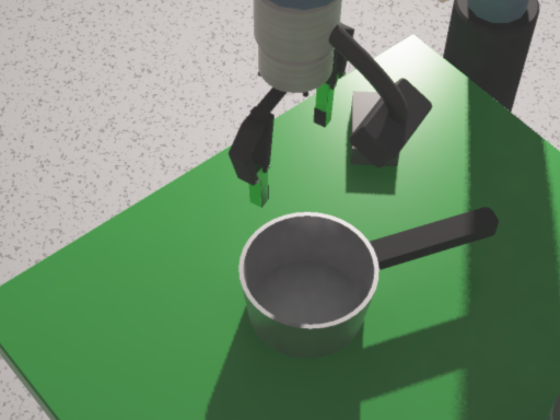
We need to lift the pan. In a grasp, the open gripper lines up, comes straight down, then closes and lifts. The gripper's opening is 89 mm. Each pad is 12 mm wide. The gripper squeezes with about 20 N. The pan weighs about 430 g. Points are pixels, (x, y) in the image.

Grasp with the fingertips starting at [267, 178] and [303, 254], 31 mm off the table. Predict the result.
It's held firmly, and lifts cleanly.
